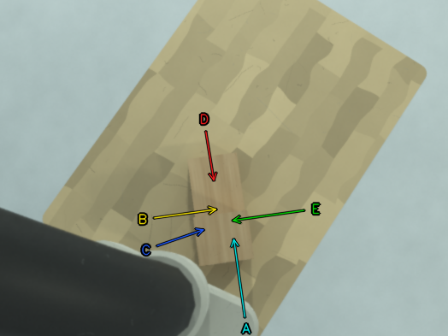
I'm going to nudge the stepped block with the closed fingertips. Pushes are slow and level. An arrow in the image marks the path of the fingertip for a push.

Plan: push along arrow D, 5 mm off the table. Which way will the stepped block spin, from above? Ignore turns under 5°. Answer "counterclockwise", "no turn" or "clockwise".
no turn
